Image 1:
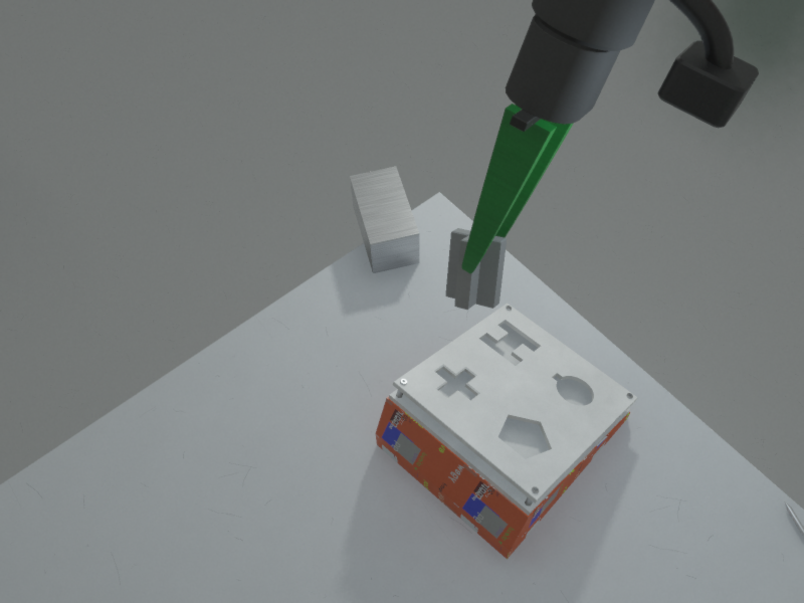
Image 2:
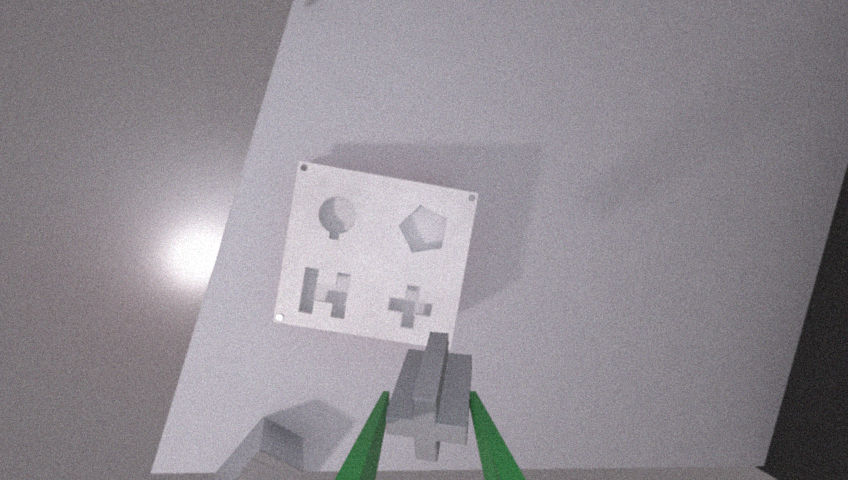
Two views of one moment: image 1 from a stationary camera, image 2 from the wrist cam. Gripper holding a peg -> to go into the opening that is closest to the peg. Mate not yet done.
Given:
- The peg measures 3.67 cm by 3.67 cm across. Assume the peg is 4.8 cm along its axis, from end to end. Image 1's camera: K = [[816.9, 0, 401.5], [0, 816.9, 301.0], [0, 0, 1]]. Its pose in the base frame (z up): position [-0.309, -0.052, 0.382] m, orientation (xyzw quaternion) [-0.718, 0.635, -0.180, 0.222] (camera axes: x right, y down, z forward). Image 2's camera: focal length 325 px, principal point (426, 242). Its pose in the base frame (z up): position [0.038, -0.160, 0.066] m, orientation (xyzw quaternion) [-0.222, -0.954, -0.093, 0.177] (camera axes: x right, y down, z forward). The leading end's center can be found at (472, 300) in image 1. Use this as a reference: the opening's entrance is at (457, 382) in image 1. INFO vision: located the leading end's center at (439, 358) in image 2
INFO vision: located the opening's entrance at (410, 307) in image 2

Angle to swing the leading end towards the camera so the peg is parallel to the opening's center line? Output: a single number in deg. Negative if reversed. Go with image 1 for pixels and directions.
-16.6
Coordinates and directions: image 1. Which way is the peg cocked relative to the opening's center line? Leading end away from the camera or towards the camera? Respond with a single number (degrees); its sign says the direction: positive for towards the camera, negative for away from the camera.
16.6
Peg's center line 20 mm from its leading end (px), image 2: (434, 384)
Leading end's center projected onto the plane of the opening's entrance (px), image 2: (430, 314)
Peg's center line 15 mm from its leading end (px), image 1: (474, 280)
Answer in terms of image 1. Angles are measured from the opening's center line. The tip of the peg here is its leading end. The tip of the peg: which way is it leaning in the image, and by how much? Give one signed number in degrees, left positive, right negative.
-13.7°
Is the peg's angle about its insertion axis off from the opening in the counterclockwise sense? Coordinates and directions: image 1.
Yes.
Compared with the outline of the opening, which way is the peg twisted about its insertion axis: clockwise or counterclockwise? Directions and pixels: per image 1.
It's twisted counterclockwise.
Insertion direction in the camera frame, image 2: [-0.04, -0.04, 1.00]
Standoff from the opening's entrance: 95 mm
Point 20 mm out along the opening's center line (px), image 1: (463, 364)
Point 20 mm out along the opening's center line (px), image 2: (410, 313)
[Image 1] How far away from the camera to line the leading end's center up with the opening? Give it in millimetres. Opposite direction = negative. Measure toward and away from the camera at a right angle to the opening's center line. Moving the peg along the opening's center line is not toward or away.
15
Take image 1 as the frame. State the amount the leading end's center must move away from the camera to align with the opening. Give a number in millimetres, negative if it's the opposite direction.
15
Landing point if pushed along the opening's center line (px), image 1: (438, 390)
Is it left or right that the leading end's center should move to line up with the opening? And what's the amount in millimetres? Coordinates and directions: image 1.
11 mm right
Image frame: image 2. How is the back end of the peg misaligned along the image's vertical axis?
Tilted down
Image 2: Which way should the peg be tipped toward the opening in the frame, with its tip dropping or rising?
dropping
